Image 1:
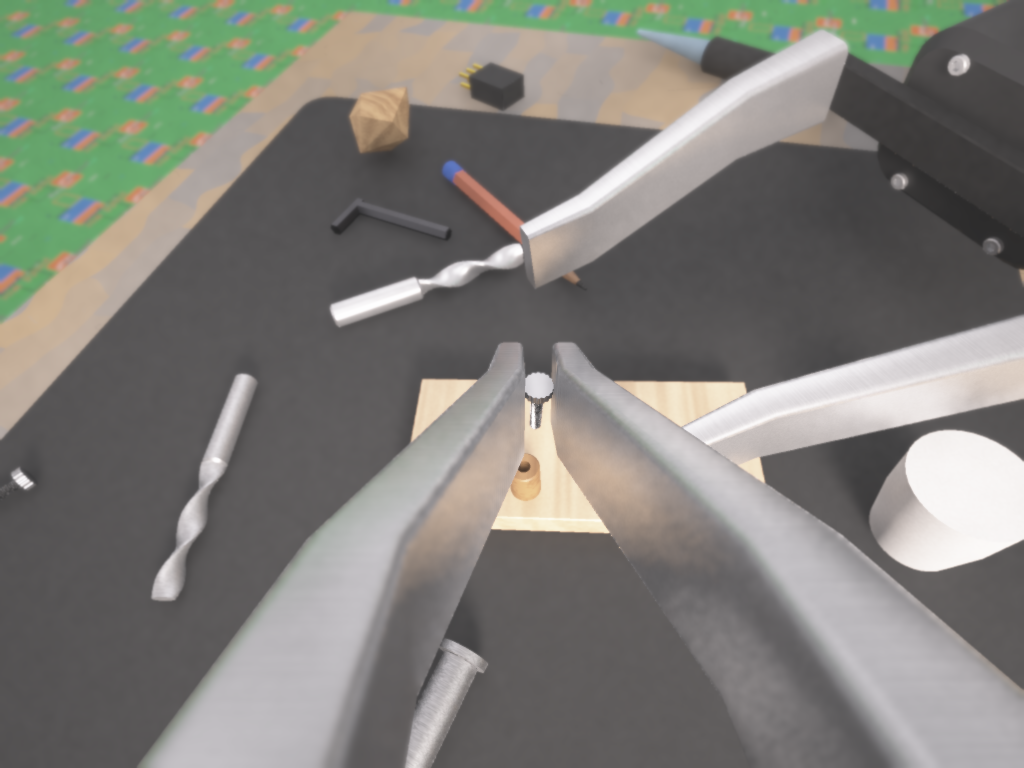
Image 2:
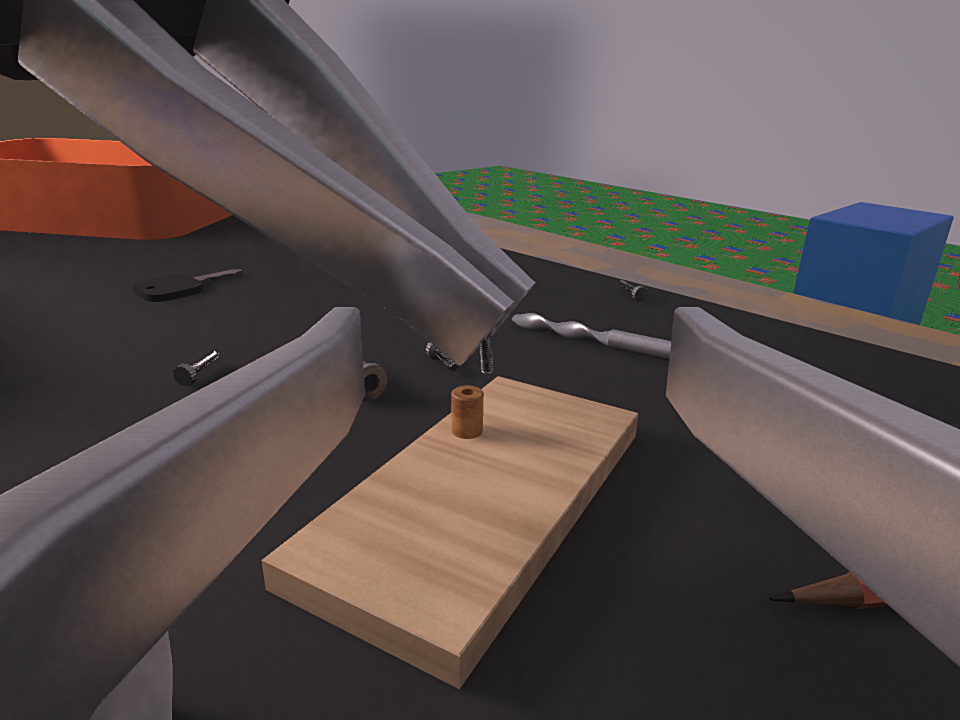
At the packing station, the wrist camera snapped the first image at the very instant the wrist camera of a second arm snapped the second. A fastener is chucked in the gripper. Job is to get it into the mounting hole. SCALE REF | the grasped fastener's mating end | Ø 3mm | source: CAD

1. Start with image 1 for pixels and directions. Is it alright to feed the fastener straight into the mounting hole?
No. Swing the fastener's upper end 4° left and 2° farther from the camera, pivoting on its tip. Shift the fastener 0.38 cm left and 0.68 cm closer to the camera. Then guide it straight in.
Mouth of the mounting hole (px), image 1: (523, 466)
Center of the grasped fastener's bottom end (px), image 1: (535, 424)
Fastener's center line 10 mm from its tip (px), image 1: (537, 403)
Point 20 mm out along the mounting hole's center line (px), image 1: (519, 425)
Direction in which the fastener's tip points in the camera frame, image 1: [0.00, 0.55, 0.83]
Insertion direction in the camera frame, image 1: [0.07, 0.58, 0.81]
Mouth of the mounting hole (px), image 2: (467, 392)
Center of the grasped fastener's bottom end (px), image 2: (487, 370)
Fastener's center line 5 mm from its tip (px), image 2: (486, 352)
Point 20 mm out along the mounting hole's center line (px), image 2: (468, 320)
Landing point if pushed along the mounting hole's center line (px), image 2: (486, 403)
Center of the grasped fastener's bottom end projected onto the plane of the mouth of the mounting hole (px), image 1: (536, 442)
